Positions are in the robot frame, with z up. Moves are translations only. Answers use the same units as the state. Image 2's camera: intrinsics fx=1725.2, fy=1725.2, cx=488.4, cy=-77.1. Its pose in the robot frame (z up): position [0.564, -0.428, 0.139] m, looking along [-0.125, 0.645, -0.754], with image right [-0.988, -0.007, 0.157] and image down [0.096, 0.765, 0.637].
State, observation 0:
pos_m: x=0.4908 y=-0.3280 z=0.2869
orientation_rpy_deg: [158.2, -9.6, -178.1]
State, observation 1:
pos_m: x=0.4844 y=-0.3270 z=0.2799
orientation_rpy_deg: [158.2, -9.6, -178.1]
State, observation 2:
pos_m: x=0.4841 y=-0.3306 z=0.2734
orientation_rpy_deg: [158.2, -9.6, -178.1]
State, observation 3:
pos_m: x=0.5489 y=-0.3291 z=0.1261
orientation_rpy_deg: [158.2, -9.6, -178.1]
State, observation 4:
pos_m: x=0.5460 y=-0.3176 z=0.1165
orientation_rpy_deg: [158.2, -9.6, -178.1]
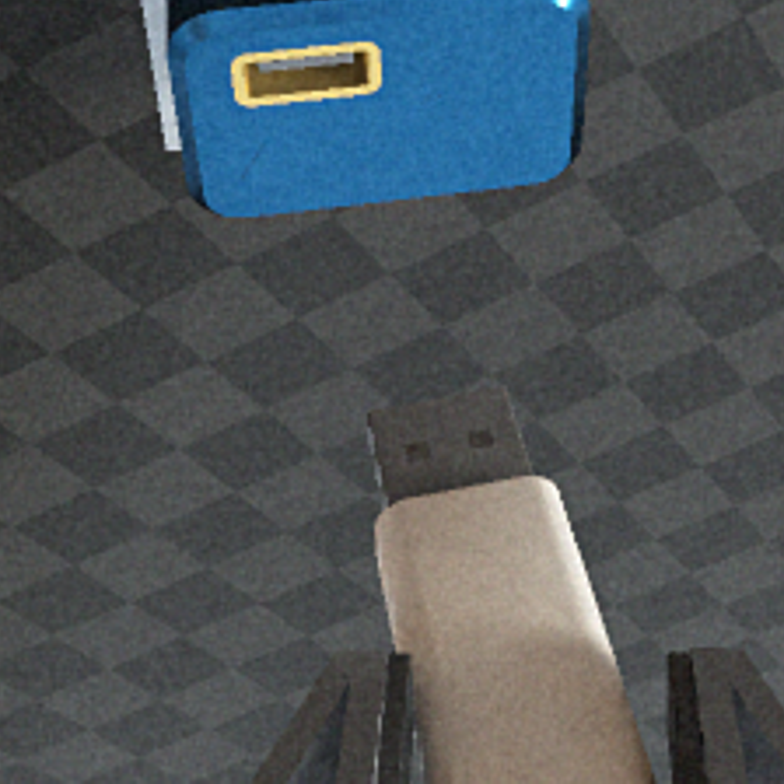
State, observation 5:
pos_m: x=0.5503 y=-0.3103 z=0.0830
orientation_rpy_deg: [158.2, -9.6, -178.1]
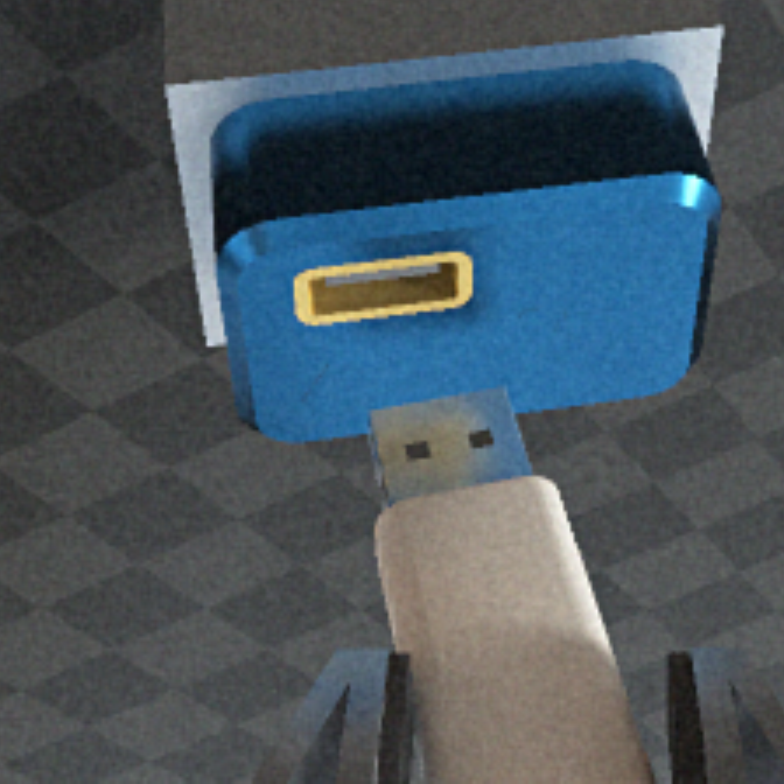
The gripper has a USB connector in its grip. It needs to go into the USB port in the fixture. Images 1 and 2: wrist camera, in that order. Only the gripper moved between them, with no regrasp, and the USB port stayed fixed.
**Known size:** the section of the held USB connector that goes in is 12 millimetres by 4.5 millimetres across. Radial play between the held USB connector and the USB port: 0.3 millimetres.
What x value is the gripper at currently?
0.5503
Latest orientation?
[158.2, -9.6, -178.1]
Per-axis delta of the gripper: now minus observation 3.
x=0.0014 y=0.0188 z=-0.0431
